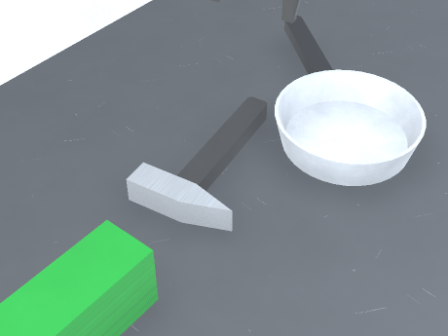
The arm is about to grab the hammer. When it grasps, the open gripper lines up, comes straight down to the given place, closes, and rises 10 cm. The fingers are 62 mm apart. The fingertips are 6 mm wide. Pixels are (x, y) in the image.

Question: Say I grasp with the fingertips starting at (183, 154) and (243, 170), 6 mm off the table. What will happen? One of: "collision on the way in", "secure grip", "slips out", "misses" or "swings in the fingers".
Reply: swings in the fingers
